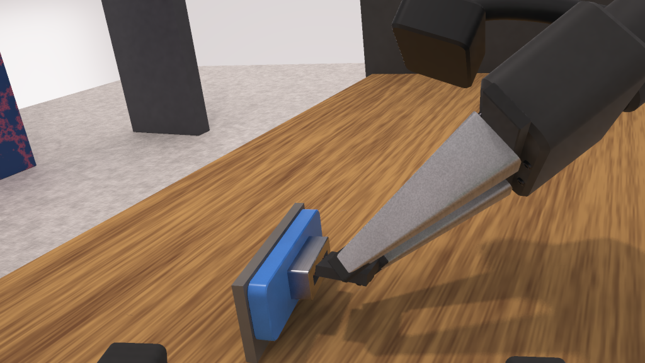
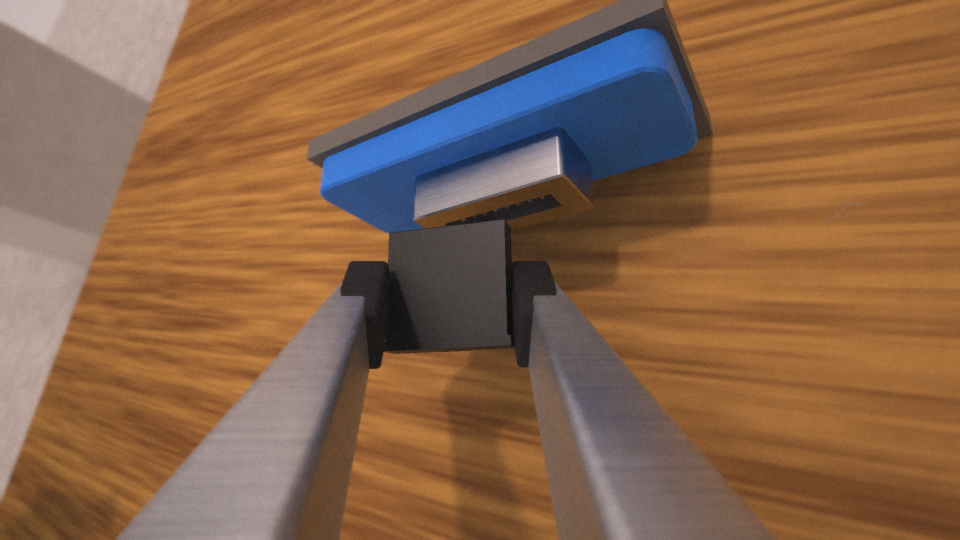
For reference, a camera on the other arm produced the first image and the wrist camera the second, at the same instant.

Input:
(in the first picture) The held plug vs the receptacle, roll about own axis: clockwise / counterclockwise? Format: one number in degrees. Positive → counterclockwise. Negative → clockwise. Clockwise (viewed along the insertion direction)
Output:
-14

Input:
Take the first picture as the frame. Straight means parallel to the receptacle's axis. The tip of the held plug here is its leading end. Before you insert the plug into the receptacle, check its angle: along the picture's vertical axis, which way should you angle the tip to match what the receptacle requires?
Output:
Down

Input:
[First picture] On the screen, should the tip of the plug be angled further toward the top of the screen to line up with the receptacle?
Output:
No

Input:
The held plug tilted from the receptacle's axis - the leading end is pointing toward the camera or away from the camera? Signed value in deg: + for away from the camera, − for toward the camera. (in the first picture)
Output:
-1

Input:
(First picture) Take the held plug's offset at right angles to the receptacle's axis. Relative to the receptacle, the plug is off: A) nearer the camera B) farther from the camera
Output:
A

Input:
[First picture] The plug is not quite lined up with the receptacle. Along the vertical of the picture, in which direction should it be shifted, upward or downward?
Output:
Downward

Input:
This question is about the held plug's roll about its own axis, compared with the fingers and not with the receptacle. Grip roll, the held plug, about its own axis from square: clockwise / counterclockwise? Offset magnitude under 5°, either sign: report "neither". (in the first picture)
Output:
Counterclockwise

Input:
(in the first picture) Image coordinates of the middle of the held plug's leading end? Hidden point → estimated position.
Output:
(323, 262)

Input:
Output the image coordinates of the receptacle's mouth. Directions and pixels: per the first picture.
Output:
(321, 267)

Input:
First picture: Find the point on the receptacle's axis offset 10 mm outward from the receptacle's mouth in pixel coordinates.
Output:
(338, 268)

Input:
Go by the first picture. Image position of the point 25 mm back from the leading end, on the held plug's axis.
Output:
(369, 271)

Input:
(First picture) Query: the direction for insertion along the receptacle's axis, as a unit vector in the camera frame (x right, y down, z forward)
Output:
[-0.96, -0.01, 0.30]

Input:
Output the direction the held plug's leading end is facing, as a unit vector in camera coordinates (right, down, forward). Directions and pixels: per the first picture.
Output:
[-0.95, -0.13, 0.29]

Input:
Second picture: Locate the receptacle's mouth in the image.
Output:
(501, 215)

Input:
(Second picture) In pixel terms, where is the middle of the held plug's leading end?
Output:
(449, 229)

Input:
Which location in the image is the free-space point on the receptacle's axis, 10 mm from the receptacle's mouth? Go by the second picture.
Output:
(501, 255)

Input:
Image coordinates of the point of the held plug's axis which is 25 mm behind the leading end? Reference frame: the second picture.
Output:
(449, 341)

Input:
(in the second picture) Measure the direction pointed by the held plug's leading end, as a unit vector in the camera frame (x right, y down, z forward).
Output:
[-0.01, -0.97, 0.25]

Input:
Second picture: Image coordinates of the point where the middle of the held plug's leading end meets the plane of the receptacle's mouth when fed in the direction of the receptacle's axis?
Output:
(449, 210)

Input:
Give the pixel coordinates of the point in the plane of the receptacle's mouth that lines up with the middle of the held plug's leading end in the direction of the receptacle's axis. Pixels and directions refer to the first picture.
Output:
(314, 262)

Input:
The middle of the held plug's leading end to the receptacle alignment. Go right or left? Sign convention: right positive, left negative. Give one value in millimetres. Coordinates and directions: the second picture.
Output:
11.7

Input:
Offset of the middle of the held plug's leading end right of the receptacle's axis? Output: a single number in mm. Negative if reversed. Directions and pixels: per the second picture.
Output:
-11.7
